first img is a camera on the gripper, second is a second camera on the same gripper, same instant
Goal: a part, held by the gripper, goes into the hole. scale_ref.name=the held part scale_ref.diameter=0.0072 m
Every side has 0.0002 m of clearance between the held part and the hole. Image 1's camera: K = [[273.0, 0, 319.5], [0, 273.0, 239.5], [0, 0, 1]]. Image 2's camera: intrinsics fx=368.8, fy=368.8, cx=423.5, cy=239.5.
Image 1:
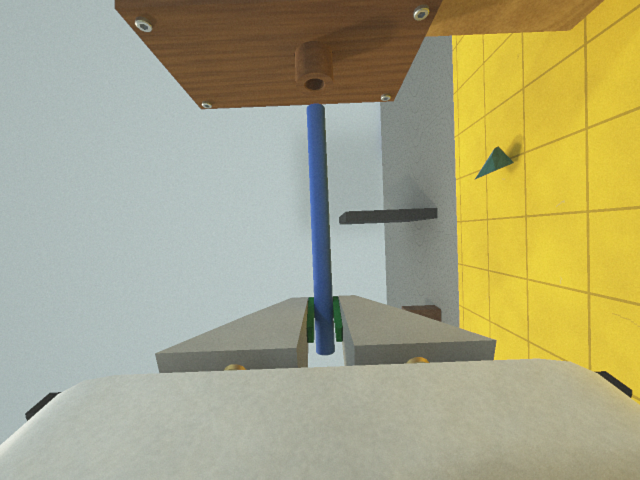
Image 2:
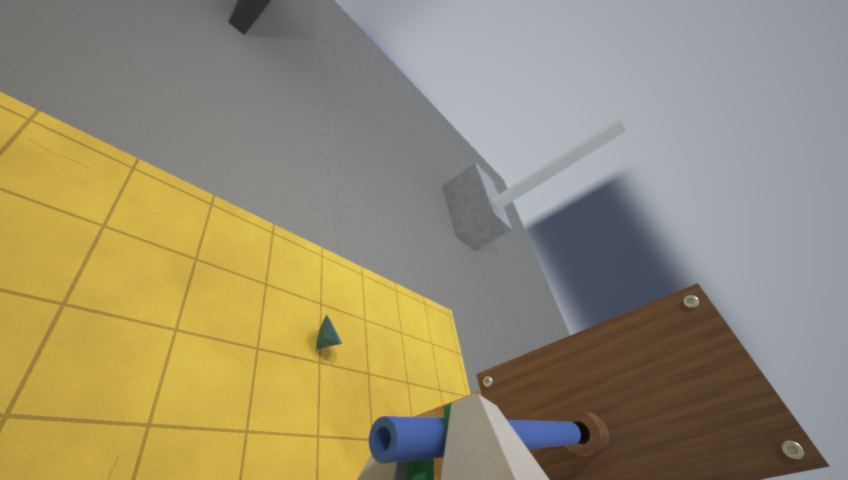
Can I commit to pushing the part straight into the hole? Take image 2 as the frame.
Yes. It's lined up and straight, so guide it straight in.
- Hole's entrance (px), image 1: (314, 85)
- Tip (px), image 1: (315, 108)
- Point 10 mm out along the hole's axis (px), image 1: (315, 110)
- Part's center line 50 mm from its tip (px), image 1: (320, 235)
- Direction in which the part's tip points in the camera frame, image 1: [-0.04, -1.00, 0.04]
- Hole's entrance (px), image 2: (578, 432)
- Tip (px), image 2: (570, 433)
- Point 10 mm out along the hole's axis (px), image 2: (569, 433)
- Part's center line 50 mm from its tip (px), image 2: (503, 435)
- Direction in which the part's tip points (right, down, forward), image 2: [0.62, 0.36, 0.70]
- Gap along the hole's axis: 9.3 mm
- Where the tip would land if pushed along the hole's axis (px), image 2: (578, 432)
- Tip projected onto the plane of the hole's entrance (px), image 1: (314, 85)
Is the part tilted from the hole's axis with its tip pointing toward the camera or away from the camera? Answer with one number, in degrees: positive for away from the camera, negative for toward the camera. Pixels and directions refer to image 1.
0.0
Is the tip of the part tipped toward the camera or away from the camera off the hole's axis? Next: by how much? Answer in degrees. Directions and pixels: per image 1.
0.0 degrees
